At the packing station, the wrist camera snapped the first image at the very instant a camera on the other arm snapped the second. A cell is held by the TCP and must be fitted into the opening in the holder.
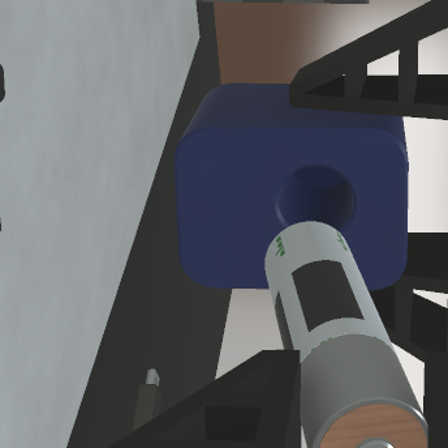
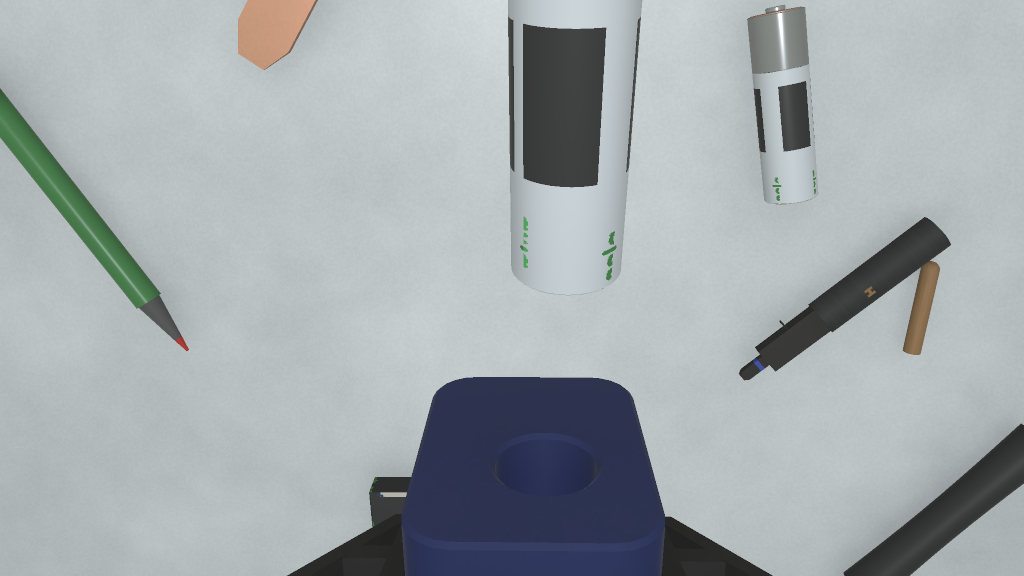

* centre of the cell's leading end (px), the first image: (307, 260)
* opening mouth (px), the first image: (315, 202)
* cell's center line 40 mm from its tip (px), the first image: (355, 402)
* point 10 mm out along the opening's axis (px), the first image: (313, 224)
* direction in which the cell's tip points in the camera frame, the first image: [-0.16, -0.25, 0.95]
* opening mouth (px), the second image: (545, 462)
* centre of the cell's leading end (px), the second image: (565, 268)
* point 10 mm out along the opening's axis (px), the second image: (546, 401)
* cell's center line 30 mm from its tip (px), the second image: (573, 30)
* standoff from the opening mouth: 29.7 mm
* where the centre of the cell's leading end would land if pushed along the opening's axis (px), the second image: (562, 462)
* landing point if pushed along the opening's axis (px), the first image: (316, 191)
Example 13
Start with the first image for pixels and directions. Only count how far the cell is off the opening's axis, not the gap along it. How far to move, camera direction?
2.4 mm away from the camera.
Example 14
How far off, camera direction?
2.4 mm too close to the camera.
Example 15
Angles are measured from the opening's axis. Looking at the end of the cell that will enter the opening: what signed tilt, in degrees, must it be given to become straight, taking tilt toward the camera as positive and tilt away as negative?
2°
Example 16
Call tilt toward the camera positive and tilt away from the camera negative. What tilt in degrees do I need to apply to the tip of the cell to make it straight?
+2°
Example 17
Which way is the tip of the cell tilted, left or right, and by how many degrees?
Left, 12 degrees
